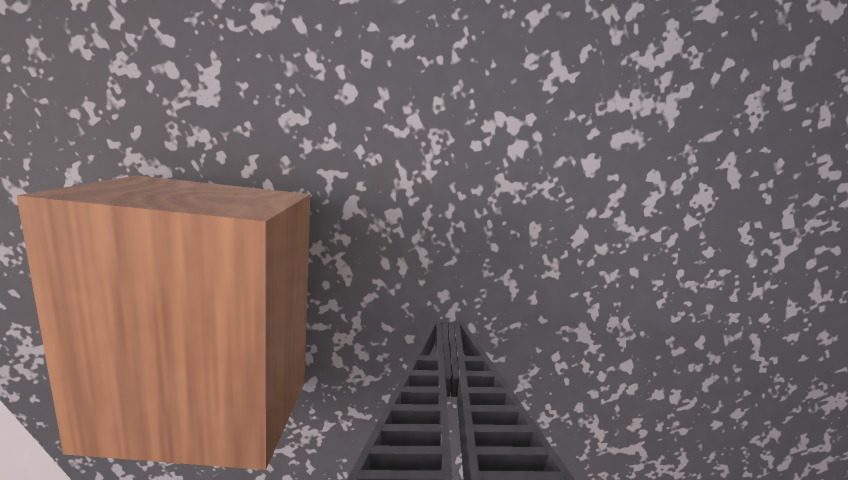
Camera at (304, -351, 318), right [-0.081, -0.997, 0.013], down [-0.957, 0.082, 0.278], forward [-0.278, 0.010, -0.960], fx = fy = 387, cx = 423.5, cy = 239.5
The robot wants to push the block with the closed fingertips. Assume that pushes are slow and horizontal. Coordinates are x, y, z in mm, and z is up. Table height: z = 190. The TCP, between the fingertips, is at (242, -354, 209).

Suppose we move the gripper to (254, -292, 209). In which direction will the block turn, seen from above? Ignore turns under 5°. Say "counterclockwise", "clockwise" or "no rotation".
no rotation

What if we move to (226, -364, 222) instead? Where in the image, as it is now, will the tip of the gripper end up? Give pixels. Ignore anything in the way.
(484, 399)

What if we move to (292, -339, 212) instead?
(378, 178)

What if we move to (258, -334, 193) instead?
(381, 270)

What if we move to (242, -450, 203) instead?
(734, 299)
